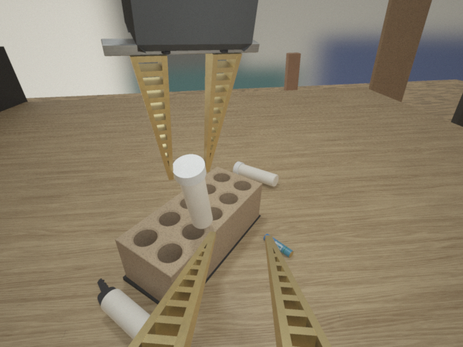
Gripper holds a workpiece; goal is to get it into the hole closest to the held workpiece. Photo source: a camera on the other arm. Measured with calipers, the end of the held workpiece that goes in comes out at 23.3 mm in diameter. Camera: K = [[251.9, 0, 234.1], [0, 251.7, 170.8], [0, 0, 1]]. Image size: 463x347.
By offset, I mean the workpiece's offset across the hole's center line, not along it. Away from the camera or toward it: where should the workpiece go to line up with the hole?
Toward it
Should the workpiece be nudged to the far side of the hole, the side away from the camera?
No
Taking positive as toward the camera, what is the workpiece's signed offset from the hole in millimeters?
-2.4 mm
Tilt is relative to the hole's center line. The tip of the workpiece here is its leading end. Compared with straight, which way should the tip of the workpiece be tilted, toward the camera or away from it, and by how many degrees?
Toward the camera, 15°
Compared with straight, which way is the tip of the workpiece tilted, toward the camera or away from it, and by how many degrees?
Away from the camera, 15°
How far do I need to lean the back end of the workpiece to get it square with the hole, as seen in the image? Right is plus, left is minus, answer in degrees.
7°
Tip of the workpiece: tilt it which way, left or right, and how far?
7° to the left
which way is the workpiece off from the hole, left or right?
right
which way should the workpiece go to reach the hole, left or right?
left
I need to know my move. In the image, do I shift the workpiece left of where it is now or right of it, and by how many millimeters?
Left of it, 10.9 mm
